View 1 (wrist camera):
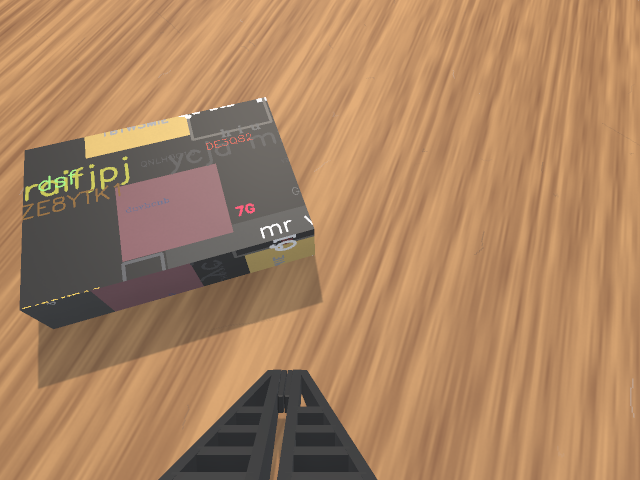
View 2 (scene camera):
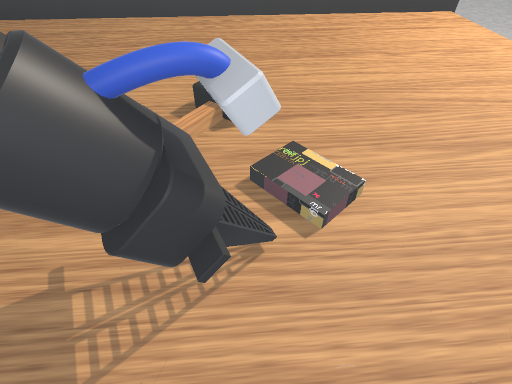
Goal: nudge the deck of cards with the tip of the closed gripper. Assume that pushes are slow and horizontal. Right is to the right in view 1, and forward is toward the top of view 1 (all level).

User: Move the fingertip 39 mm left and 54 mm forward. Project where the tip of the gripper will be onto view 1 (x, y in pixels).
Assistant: [190, 229]

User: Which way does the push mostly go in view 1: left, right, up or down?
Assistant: up

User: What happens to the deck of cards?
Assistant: It slides along with almost no turn.
